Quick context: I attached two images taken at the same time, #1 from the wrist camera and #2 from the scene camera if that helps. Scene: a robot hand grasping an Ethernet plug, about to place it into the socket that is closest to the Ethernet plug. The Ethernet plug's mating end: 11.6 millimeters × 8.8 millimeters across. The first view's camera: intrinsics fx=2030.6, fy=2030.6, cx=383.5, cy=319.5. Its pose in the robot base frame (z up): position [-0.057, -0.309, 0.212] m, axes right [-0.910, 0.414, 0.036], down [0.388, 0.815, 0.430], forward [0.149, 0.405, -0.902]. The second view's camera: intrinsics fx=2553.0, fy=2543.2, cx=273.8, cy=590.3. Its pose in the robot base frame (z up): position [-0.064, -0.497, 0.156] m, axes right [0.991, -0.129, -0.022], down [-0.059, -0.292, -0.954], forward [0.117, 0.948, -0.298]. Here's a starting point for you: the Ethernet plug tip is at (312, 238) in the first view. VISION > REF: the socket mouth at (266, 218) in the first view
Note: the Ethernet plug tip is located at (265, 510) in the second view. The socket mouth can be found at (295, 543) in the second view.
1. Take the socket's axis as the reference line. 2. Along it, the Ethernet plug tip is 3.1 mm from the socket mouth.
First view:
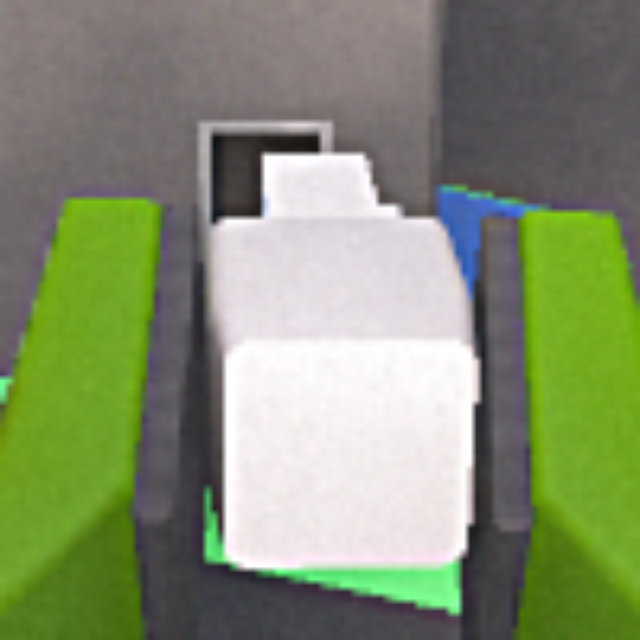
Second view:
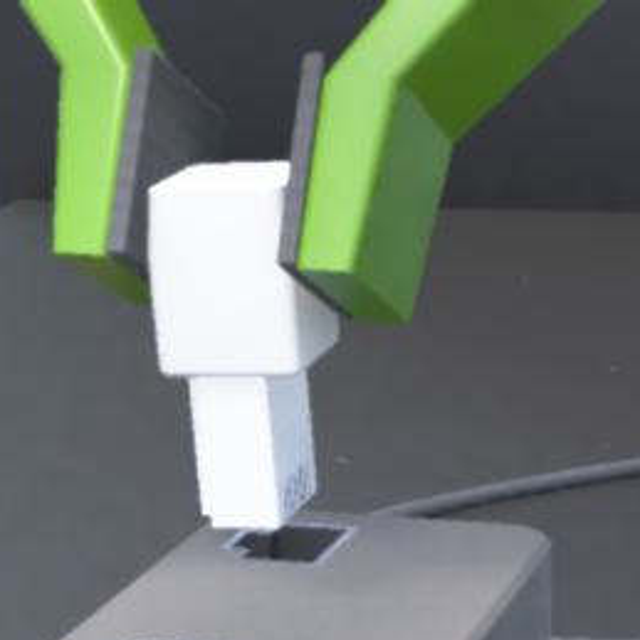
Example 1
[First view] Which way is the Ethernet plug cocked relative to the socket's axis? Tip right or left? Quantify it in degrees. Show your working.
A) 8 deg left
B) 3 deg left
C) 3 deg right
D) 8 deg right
Tip at (312, 238)
30 mm back along its center line: (345, 436)
If it were straight, that would be at (314, 464)
The difference has a component of 30.1 px right
At about 19.2 px/mm, that's 30.1 / 19.2 = 1.6 mm
Its back end leans asin(1.6 / 30) = 3° that way, so its tip points left
=> B

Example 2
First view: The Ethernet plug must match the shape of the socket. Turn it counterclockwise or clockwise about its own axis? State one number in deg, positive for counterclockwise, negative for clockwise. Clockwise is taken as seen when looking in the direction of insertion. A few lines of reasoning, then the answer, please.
Across its tip, its midline runs from (244, 238) to (378, 238)
Matched to the socket, that would run from (244, 239) to (378, 236)
So it's rolled about 1° clockwise
=> 1

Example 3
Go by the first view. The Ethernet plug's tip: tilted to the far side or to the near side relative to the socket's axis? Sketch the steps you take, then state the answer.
Tip at (312, 238)
30 mm back along its center line: (345, 436)
If it were straight, that would be at (314, 464)
The difference has a component of 27.9 px to the near side
At about 16.81 px/mm, that's 27.9 / 16.81 = 1.7 mm
Its back end leans asin(1.7 / 30) = 3° that way, so its tip points to the far side
=> Far side

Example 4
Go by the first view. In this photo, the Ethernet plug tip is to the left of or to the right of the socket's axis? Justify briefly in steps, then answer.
Tip at (312, 238), socket at (266, 218)
Gap along the axis ≈ 3.1 mm
Pushed straight in, it lands at (311, 219)
Its miss has a component of 45.0 px right
Scale that way ≈ 14.96 px/mm
Offset = 45.0 / 14.96 = 3.0 mm
=> Right

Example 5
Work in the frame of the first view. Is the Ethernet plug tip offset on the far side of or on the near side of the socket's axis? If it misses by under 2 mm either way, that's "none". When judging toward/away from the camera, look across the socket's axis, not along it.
none
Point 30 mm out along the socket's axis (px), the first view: (257, 433)
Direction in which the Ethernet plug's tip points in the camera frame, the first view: [-0.09, -0.38, 0.92]
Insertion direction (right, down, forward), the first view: [-0.04, -0.43, 0.90]
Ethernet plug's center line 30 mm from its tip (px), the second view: (236, 203)
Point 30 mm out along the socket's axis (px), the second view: (289, 234)
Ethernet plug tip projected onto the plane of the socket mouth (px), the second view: (266, 541)
